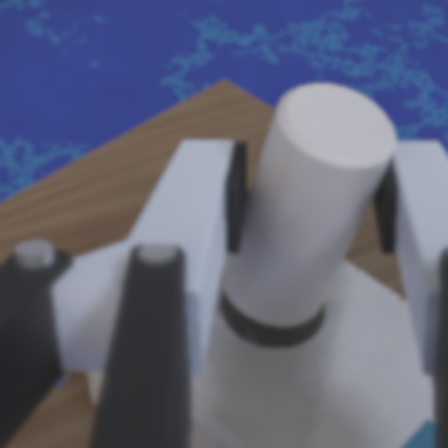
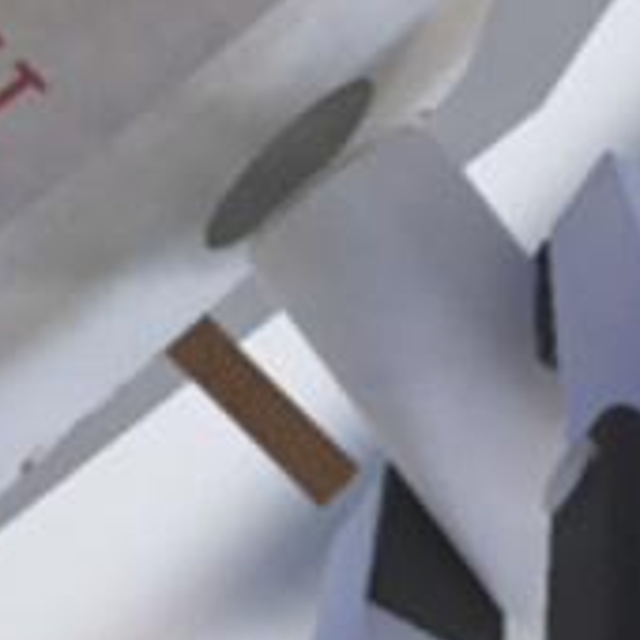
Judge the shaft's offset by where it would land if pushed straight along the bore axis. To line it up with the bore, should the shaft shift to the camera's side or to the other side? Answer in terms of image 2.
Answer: the camera's side
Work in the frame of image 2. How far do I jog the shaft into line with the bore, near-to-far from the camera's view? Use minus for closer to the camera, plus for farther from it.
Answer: -1.3 mm
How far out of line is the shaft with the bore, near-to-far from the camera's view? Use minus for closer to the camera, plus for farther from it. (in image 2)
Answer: +1.3 mm
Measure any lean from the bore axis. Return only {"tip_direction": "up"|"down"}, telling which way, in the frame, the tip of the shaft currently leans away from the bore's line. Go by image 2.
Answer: {"tip_direction": "up"}
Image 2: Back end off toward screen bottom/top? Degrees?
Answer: Toward screen bottom, 9°
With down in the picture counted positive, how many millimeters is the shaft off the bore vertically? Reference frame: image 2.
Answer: -1.2 mm
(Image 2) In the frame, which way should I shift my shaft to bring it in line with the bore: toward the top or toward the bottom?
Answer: bottom
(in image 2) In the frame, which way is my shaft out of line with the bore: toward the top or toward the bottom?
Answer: top
